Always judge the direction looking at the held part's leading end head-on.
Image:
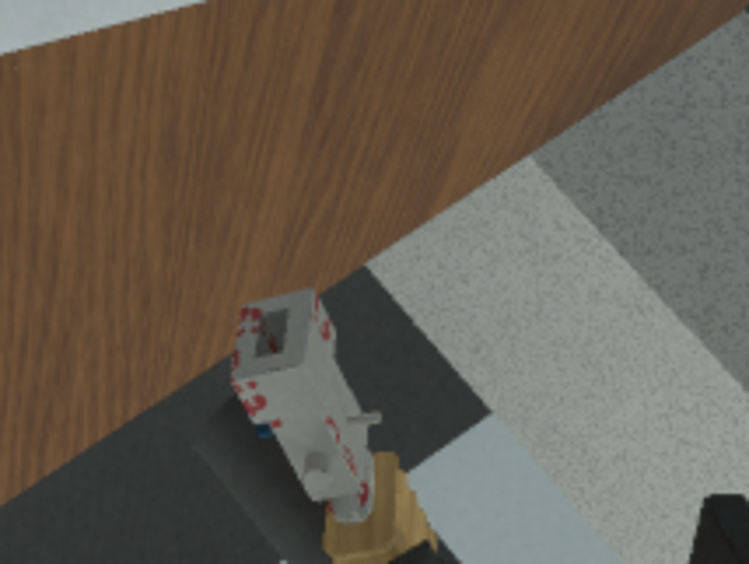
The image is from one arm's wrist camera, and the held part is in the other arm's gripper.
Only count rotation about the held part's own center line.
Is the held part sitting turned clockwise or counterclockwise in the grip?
Clockwise
